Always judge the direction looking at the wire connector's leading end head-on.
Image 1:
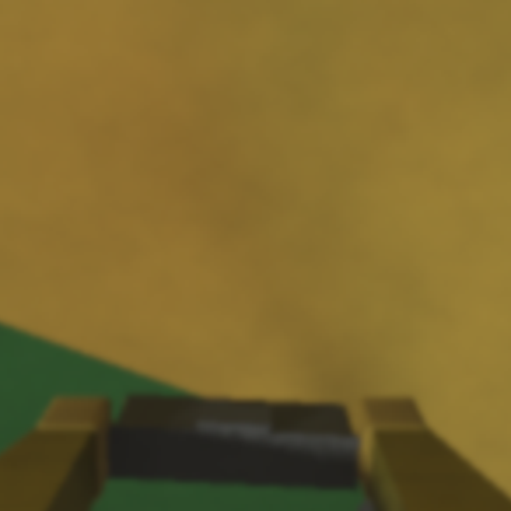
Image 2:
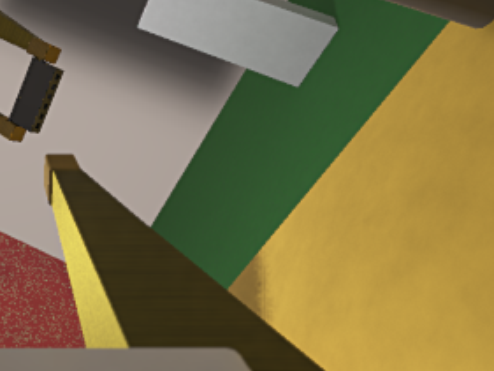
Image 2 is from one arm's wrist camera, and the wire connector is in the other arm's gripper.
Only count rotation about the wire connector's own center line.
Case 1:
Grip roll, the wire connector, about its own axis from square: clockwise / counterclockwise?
Counterclockwise

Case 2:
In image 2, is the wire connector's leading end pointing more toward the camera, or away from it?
Toward
